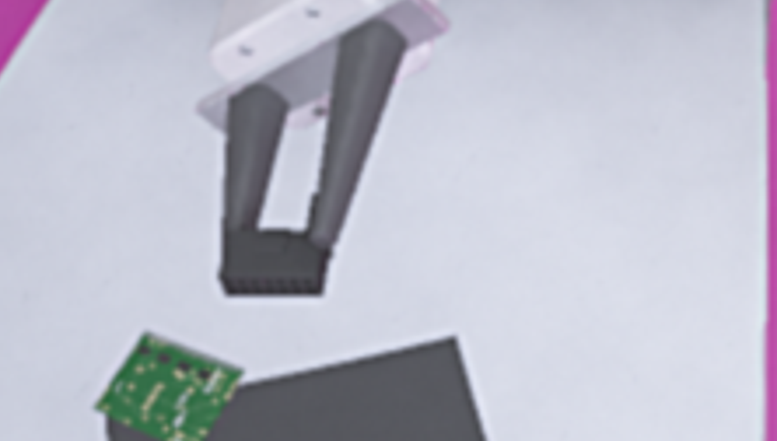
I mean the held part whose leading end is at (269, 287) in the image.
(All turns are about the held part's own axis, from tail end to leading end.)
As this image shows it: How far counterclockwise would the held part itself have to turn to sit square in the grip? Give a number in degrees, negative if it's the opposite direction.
+31
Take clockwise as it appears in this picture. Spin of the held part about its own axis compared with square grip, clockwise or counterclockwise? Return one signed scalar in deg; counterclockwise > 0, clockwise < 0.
-31
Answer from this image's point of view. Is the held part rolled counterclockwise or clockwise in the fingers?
Clockwise
